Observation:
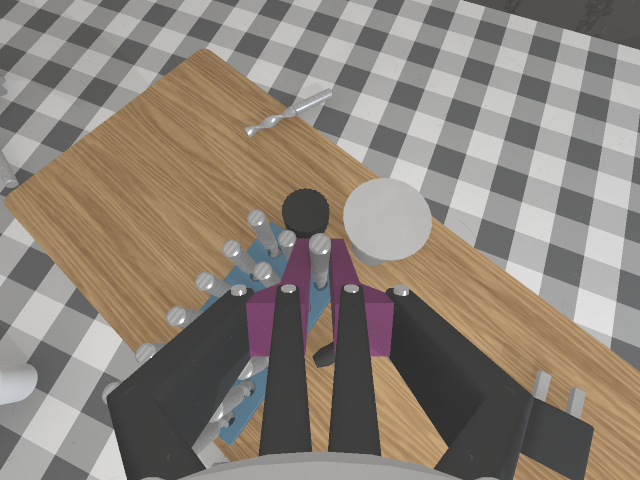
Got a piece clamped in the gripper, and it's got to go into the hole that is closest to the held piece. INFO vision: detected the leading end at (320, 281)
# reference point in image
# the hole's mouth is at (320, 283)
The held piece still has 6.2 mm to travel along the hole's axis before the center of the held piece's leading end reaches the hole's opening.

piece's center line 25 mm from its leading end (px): (320, 274)
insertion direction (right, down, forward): [0.00, 0.31, 0.95]
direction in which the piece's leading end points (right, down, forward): [0.00, 0.31, 0.95]
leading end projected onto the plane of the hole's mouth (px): (320, 283)
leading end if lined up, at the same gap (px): (320, 281)
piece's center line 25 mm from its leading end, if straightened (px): (319, 274)
